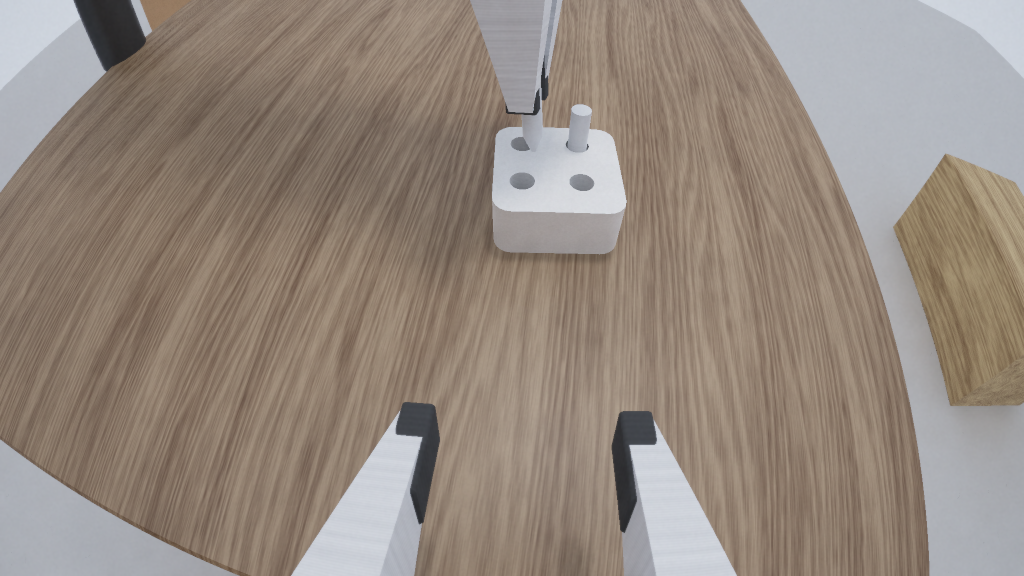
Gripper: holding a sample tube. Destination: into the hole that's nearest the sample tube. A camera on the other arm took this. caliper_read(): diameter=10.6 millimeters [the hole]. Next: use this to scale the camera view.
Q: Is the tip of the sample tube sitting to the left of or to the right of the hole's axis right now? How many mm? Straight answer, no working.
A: Right, 5.2 mm

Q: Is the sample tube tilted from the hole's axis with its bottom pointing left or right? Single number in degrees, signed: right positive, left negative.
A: 5

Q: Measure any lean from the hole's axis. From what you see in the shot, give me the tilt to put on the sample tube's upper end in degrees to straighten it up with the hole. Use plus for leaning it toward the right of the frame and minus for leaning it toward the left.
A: 5°

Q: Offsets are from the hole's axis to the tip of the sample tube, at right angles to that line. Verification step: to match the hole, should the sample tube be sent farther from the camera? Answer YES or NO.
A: YES

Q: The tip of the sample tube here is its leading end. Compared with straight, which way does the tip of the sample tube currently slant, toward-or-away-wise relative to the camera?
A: Toward the camera

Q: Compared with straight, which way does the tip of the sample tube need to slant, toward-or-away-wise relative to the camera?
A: Away from the camera
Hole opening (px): (522, 143)
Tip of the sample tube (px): (533, 151)
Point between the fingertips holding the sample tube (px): (528, 104)
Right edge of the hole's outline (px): (534, 144)
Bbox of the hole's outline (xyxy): [510, 136, 533, 151]
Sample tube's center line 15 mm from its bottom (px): (532, 120)
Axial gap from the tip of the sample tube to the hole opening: 1.5 mm
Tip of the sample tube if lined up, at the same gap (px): (522, 141)
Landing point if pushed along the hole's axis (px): (533, 153)
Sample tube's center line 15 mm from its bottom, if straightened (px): (534, 123)
